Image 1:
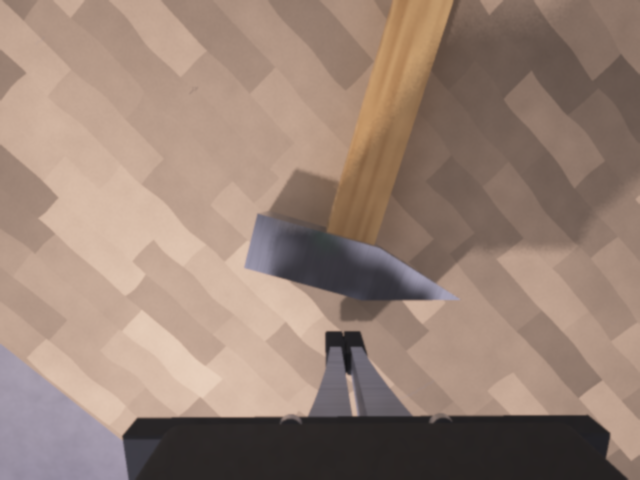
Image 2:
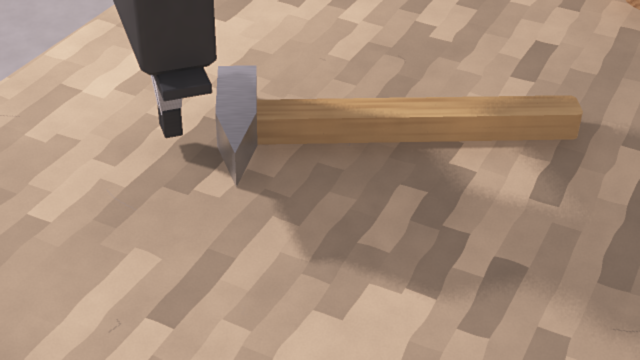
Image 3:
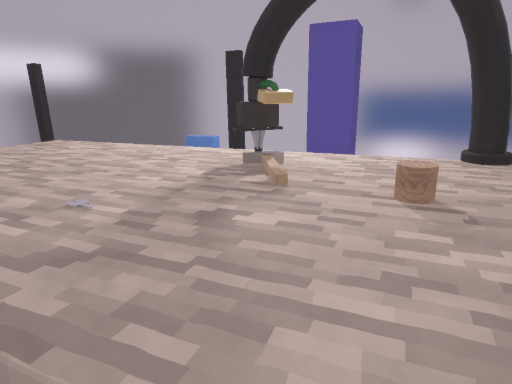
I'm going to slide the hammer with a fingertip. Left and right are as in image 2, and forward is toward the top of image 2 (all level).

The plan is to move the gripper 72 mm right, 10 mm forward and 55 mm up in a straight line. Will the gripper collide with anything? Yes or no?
No
